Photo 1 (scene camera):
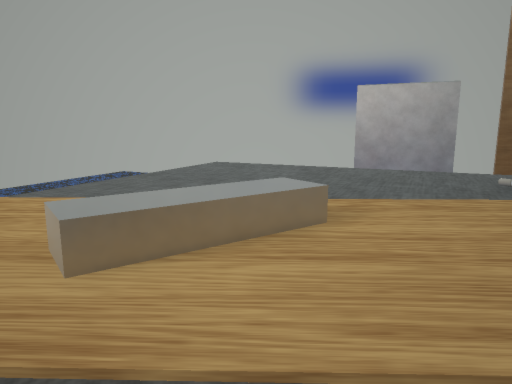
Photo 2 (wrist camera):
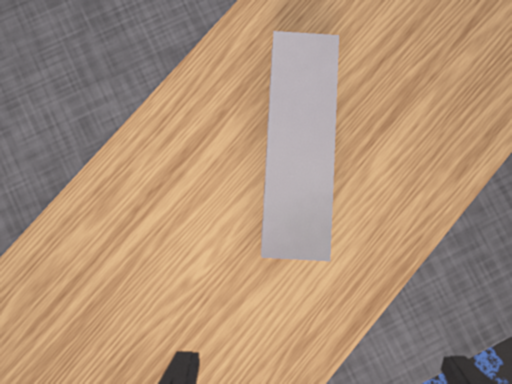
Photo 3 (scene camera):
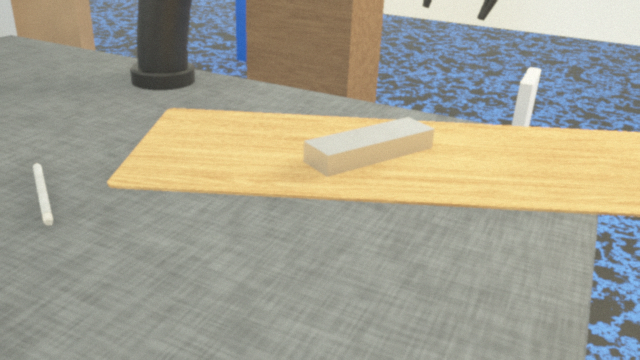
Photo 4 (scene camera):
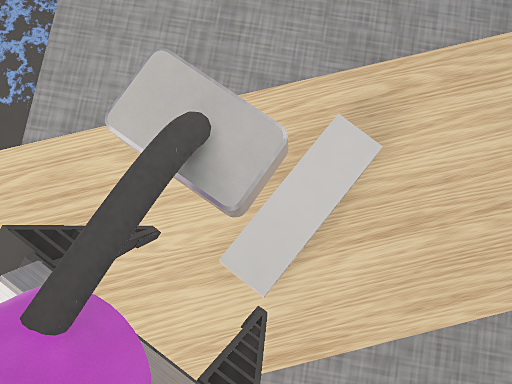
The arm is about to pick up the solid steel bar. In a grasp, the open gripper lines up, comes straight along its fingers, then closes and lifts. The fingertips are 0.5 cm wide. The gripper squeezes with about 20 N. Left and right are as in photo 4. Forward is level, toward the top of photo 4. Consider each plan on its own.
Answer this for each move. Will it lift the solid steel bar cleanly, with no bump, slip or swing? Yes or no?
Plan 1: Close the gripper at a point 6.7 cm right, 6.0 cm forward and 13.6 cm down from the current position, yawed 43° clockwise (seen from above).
No
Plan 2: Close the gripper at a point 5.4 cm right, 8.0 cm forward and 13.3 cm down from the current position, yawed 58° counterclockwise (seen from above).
No
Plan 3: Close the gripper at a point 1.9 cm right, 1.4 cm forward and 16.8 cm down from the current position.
No
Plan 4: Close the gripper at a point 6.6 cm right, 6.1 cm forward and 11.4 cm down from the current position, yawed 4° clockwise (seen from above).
No
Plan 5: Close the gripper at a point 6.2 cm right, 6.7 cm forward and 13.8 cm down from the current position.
Yes
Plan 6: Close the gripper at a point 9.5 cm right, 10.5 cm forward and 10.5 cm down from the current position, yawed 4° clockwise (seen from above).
No
